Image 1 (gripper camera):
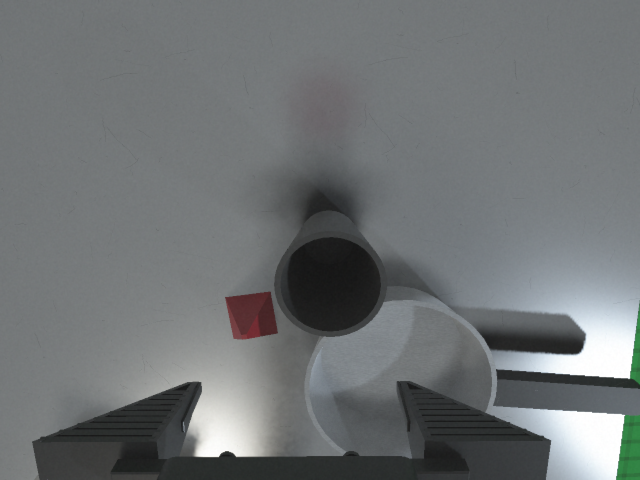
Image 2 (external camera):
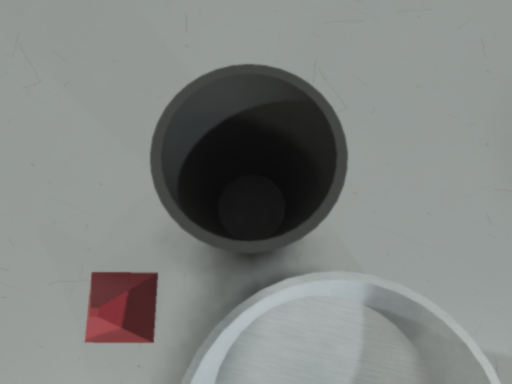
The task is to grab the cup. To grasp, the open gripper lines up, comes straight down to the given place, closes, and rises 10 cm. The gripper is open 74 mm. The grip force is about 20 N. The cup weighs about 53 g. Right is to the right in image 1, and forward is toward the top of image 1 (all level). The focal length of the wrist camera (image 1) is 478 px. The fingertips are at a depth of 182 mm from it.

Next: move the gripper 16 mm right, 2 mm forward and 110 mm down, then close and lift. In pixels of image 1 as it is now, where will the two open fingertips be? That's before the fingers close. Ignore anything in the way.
[272, 280] and [395, 280]

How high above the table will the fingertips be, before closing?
75 mm

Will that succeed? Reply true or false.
true
